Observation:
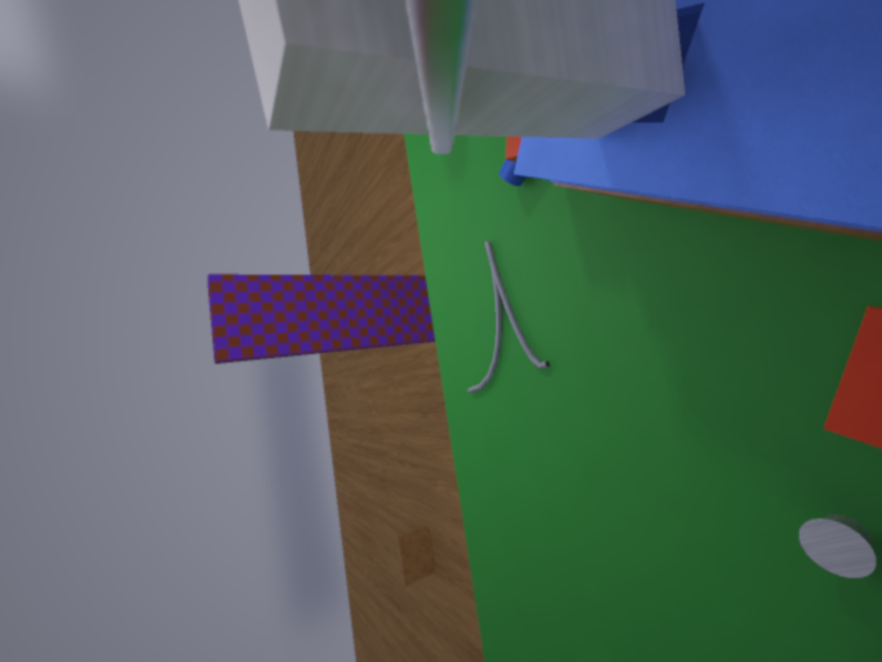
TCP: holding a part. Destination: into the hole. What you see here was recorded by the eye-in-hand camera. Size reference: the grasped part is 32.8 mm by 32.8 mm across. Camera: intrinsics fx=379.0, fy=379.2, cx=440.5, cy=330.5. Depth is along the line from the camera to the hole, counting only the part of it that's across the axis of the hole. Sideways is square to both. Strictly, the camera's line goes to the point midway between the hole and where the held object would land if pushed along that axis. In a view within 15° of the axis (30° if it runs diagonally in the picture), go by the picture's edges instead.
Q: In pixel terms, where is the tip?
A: [631, 70]
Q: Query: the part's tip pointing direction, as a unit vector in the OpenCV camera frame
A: [0.86, -0.22, 0.47]
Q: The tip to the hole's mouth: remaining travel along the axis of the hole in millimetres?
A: 3.6 mm
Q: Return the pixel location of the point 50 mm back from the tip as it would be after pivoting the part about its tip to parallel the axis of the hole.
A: [530, 19]
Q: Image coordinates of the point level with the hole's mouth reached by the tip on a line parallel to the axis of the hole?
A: [637, 73]
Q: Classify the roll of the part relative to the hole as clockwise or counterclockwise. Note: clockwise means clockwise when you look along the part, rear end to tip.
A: Counterclockwise
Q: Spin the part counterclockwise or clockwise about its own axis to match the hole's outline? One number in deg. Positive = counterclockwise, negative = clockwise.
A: -24
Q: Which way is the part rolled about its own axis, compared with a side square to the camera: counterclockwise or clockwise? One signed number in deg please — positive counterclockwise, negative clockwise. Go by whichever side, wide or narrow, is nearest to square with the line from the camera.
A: 35
